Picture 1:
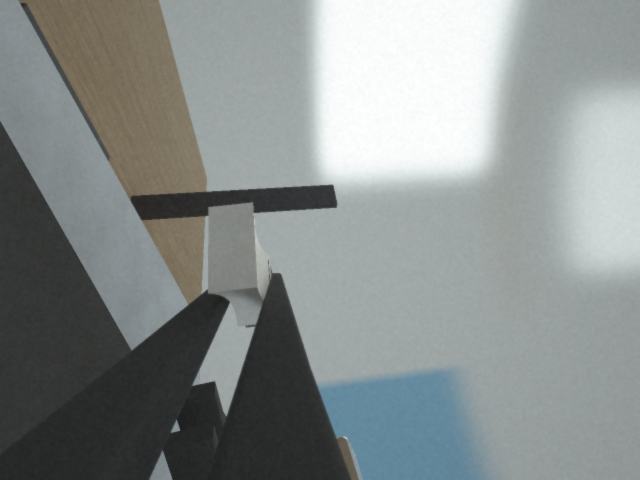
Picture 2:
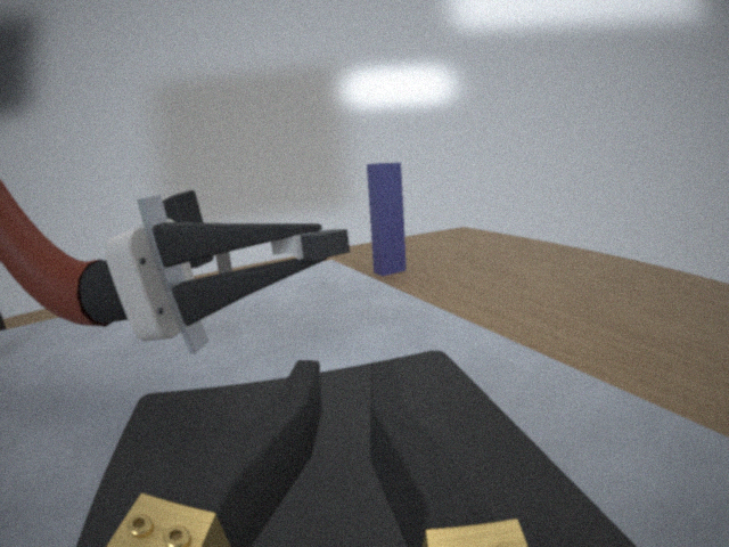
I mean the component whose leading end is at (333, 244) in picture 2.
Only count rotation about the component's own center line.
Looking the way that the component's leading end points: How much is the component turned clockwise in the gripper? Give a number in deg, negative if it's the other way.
-7
